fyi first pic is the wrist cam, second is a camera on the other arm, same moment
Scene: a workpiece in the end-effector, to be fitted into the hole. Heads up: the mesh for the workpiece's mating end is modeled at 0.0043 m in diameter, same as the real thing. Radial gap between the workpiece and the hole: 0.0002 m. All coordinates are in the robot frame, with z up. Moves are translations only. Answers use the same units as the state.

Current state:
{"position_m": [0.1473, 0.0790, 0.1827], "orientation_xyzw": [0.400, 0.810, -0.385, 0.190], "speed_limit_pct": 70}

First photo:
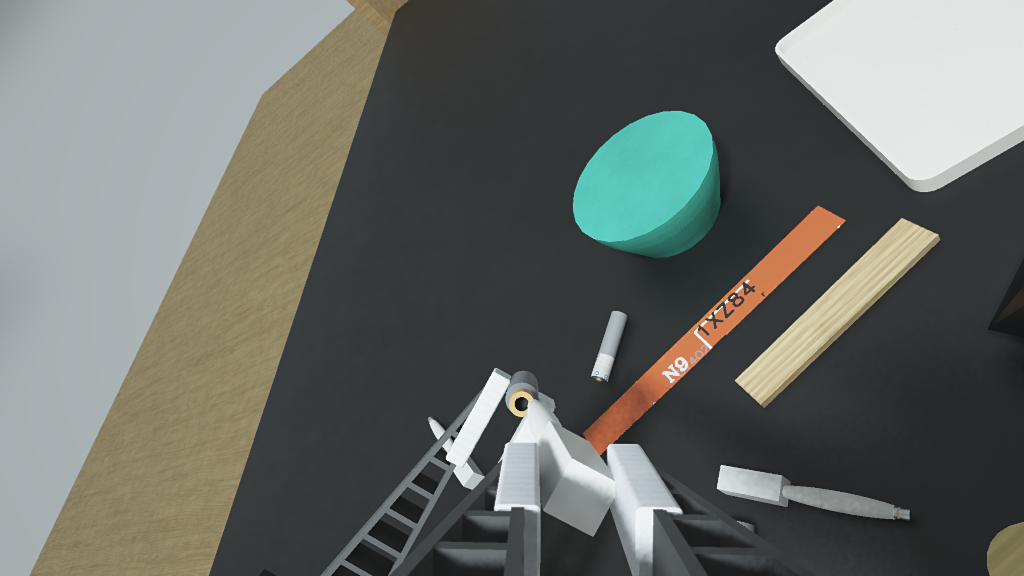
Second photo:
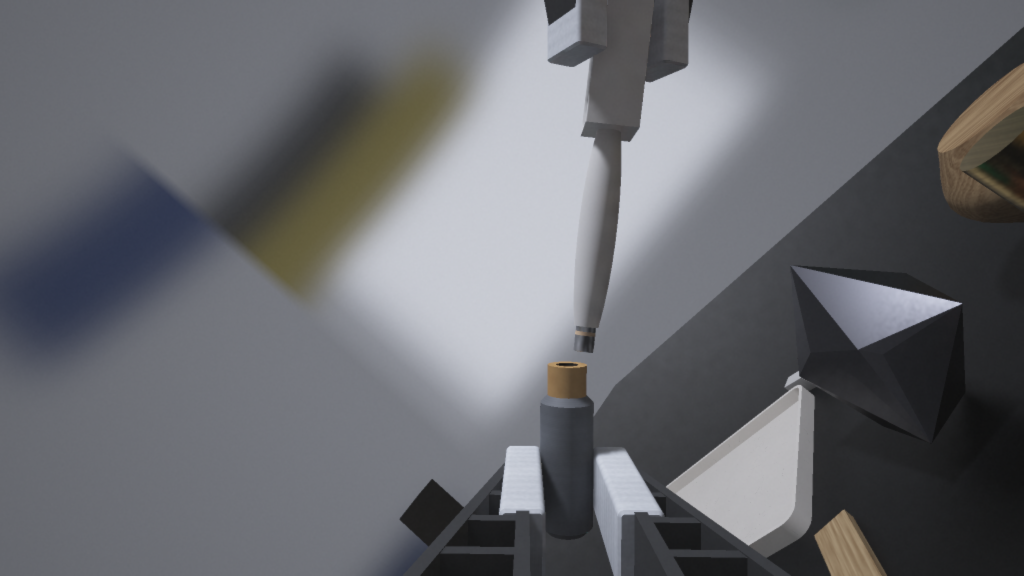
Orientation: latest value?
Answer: [0.400, 0.810, -0.385, 0.190]
